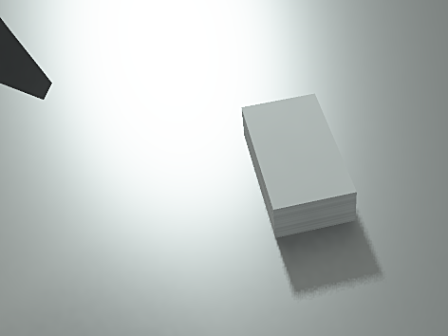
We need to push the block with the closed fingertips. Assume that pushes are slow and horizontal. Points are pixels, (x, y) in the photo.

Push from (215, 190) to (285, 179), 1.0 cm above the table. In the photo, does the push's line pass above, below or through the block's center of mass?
Below it

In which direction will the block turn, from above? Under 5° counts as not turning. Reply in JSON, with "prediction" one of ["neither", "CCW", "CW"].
{"prediction": "CCW"}
